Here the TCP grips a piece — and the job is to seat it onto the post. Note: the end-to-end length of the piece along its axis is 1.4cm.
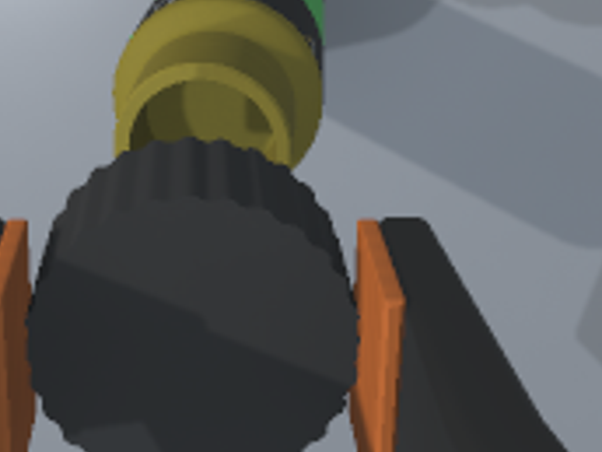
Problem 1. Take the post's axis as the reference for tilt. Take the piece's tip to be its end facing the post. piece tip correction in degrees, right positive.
7.2

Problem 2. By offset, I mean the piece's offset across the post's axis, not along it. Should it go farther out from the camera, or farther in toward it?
Farther out from the camera, 1.3 mm.

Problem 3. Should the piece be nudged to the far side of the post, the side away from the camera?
Yes

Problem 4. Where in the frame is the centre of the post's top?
[201, 150]

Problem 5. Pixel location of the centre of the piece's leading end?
[192, 275]

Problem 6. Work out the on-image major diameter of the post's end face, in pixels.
174 px

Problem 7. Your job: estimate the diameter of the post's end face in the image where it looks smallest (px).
160 px

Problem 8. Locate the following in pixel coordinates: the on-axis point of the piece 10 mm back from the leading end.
[192, 327]

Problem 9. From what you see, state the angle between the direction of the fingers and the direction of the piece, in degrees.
0.0 deg

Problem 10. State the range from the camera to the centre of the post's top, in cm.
15.0 cm

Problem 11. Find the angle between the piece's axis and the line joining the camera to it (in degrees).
30.9 deg

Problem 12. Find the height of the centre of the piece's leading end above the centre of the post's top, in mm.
36.6 mm

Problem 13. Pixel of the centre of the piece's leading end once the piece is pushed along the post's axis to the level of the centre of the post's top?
[223, 147]

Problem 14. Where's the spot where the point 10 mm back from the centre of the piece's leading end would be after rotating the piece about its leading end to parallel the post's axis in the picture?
[180, 324]
